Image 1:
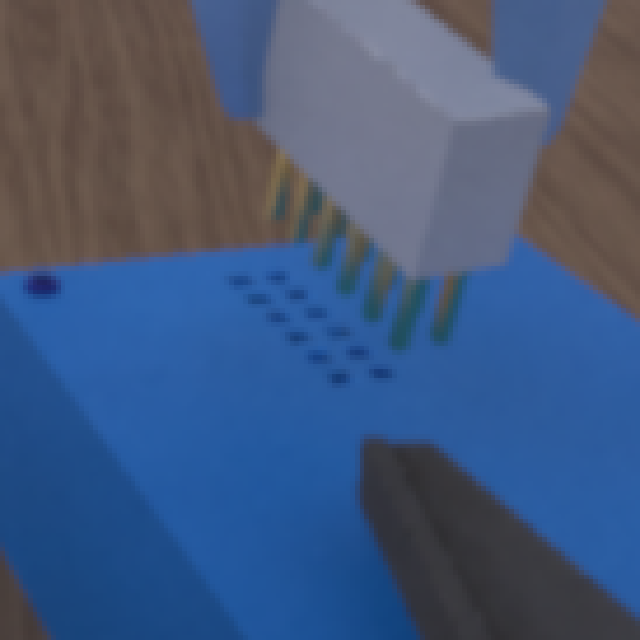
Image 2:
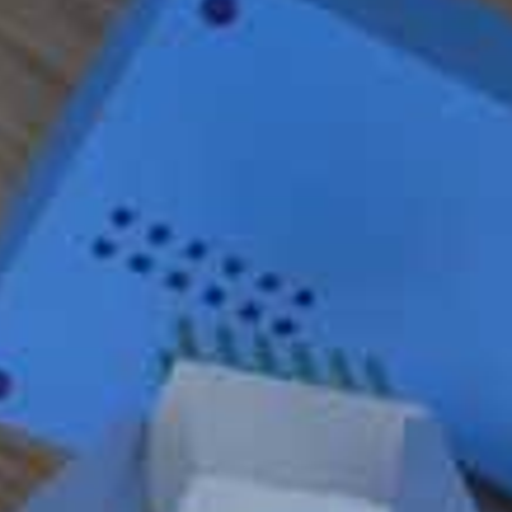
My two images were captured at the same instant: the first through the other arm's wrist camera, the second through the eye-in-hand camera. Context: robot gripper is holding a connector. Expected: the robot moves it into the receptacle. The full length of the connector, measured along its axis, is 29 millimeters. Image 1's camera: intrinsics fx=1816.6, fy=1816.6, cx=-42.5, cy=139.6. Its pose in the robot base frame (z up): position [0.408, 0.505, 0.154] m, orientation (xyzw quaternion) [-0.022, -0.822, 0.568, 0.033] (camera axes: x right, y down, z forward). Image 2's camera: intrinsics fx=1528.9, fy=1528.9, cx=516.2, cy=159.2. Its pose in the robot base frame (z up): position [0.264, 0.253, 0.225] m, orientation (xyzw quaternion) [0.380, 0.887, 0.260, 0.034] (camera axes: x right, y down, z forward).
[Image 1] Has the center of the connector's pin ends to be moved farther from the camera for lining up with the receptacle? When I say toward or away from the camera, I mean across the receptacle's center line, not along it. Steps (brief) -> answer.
Image 1: leading end at (352, 275), receptacle at (307, 323)
Image 2: leading end at (271, 358), receptacle at (206, 275)
Let g be the gap along the axis, d the offset away from image 1's camera, and s the offset to the right in image 1
s ≈ 4.3 mm
In image 1 it looks 5.8 mm out along the axis: 0.9 g + 0.43 d = 5.8
In image 2 it looks 9.7 mm out along the axis: 0.55 g - 0.68 d - 0.48 s = 9.7
Solving: g = 10.6 mm, d = -8.7 mm
So: yes
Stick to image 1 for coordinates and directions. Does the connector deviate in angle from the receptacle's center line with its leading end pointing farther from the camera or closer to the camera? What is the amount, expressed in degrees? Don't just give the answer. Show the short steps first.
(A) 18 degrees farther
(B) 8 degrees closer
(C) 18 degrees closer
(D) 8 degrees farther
If it were straight, the connector would be seen about 66° from end-on
It's seen about 58° from end-on
Its back end leans 66 - 58 = 8° closer to the camera, so its leading end points farther from the camera
So: D
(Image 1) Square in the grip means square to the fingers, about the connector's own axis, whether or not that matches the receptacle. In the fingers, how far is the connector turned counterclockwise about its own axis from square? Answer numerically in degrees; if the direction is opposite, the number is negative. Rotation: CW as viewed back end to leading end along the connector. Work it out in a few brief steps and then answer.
Across its leading end, its midline runs from (326, 279) to (377, 270)
Square in the fingers, that would run from (337, 287) to (366, 263)
So it's rolled about 29° clockwise
So: -29
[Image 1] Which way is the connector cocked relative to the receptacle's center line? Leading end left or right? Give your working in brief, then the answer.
Leading end at (352, 275)
20 mm back along its center line: (391, 116)
If it were straight, that would be at (372, 102)
The difference has a component of 19.9 px right
At about 9.83 px/mm, that's 19.9 / 9.83 = 2.0 mm
Its back end leans asin(2.0 / 20) = 6° that way, so its leading end points left
So: left
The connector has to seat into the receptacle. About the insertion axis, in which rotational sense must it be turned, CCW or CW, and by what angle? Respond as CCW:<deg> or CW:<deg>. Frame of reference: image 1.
CW:6
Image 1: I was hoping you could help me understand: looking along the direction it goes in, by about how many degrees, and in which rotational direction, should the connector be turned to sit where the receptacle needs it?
6° clockwise
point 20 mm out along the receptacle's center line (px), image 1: (324, 163)
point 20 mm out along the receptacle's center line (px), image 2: (199, 371)
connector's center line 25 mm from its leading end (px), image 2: (309, 505)
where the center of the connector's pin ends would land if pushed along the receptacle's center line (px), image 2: (271, 308)
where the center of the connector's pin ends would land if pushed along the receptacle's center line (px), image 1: (342, 362)
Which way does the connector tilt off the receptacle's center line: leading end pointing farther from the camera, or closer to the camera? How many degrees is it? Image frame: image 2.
closer, 4 degrees
